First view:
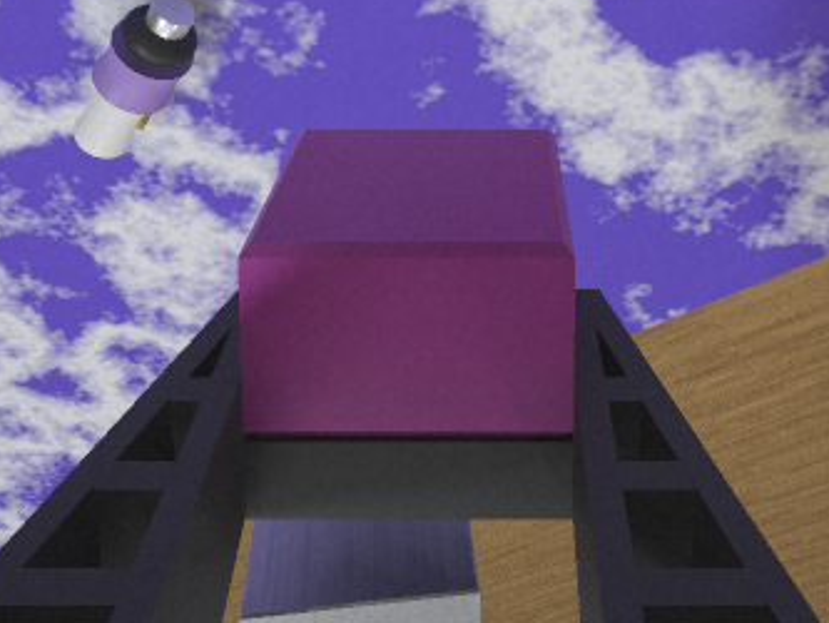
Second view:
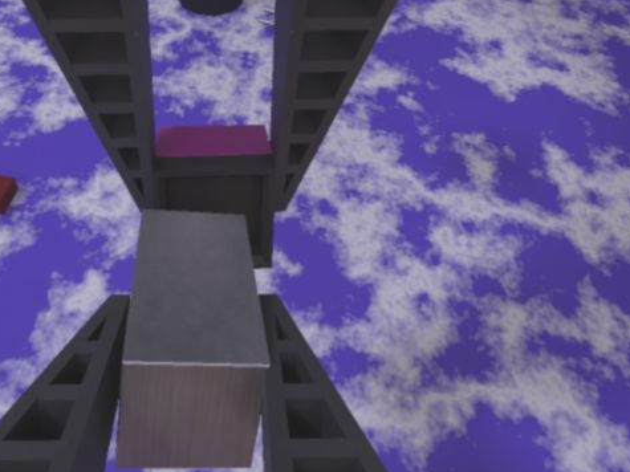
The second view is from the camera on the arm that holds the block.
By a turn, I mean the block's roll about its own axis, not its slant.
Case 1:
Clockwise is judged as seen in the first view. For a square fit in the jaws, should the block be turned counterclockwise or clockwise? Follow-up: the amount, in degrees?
Clockwise, 6.8°
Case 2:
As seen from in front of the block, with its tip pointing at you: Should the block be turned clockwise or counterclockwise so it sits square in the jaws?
Clockwise
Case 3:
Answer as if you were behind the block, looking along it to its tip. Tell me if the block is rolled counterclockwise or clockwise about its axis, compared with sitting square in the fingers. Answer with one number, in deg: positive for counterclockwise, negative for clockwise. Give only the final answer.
-6.8
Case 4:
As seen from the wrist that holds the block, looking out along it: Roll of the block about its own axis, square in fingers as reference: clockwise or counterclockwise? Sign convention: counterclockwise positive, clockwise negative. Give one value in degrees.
-6.8
